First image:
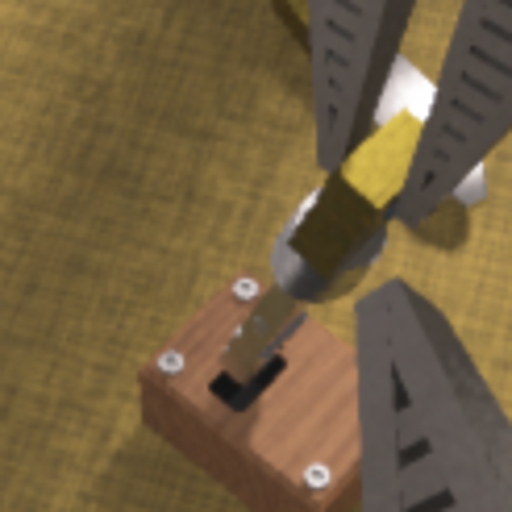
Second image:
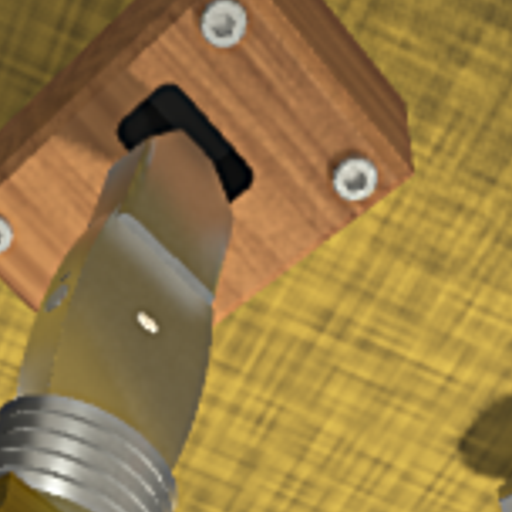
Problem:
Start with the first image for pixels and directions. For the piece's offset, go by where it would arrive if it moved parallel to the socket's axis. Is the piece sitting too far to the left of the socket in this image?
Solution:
Yes
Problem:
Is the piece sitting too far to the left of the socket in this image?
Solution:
Yes
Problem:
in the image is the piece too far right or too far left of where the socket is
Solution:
too far left
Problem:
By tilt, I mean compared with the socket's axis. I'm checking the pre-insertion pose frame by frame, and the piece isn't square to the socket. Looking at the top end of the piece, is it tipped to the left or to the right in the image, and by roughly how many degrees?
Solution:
To the right, about 14°
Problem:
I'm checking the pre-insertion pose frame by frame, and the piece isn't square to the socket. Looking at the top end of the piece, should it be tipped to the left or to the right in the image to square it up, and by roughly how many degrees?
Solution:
To the left, about 14°
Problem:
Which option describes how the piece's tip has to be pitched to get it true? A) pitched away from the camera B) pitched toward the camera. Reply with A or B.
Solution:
B
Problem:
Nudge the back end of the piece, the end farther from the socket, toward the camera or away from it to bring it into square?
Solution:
Away from it
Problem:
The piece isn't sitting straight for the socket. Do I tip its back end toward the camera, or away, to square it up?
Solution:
Away
